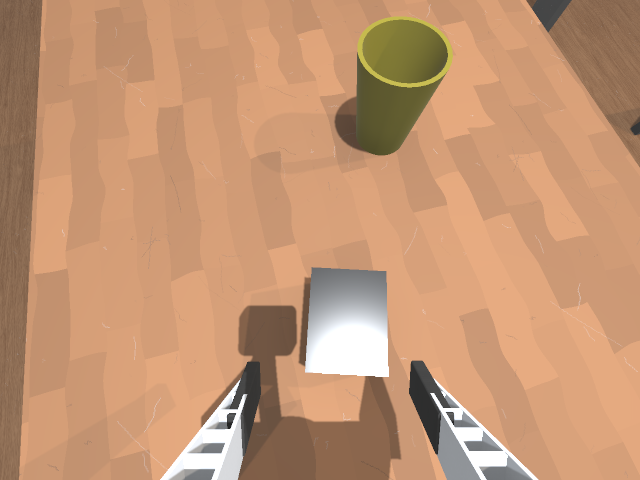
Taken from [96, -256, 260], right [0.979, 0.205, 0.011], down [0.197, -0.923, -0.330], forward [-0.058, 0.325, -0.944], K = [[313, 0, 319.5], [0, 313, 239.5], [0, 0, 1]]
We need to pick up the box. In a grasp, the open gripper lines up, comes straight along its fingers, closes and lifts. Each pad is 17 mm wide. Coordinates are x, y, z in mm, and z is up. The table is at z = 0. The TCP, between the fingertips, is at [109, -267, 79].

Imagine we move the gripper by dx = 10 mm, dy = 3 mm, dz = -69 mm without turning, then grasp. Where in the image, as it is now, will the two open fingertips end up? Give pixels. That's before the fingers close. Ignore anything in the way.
[290, 368] and [397, 367]

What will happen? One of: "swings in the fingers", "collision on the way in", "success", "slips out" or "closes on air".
success
